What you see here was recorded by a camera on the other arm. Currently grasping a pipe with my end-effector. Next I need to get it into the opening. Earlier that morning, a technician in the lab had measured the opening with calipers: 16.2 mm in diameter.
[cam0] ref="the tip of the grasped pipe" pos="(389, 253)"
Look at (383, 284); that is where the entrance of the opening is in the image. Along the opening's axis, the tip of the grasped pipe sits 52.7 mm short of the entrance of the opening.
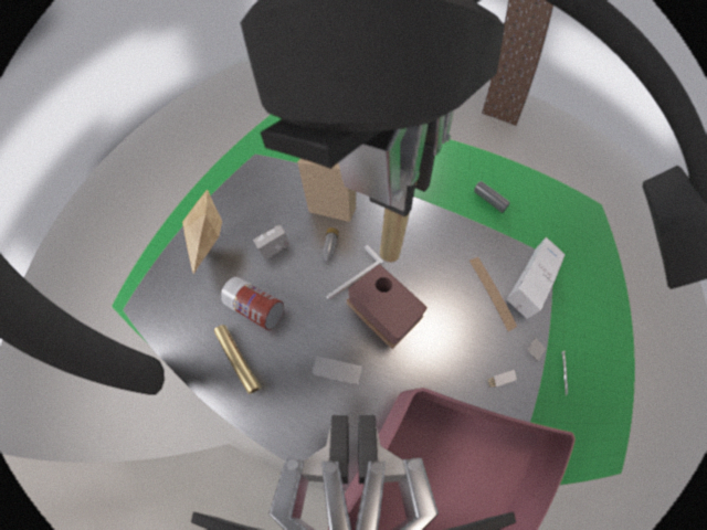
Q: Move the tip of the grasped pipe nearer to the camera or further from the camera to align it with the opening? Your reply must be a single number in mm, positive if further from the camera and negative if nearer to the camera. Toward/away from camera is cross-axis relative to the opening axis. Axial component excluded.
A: 0
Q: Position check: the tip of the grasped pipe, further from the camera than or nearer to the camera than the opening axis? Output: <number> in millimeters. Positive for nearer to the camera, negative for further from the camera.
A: 0
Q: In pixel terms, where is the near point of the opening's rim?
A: (382, 292)
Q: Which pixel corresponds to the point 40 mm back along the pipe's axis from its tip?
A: (396, 217)
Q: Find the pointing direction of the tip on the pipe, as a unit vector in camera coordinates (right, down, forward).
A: [0.03, 0.50, 0.86]
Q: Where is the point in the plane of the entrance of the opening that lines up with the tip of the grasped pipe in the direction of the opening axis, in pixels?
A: (383, 284)
